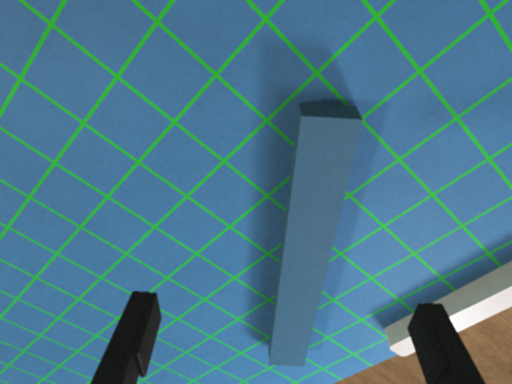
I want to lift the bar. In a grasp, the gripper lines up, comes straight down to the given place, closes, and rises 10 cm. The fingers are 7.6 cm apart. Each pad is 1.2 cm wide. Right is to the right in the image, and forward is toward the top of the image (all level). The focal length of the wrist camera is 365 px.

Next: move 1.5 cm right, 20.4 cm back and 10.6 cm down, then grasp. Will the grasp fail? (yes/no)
no

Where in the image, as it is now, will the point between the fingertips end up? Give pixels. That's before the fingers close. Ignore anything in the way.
[286, 353]

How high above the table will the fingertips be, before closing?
0.4 cm
